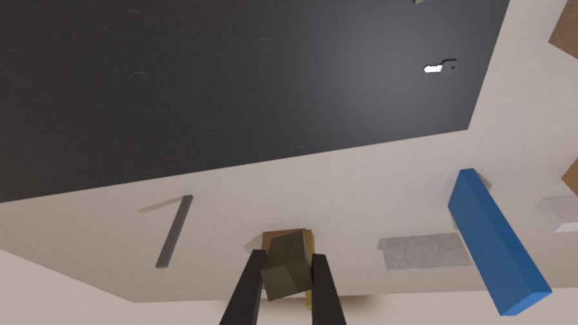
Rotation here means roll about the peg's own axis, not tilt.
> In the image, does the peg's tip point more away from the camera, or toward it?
Away
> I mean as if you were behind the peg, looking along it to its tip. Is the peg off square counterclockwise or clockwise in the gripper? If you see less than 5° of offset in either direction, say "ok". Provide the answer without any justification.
Counterclockwise
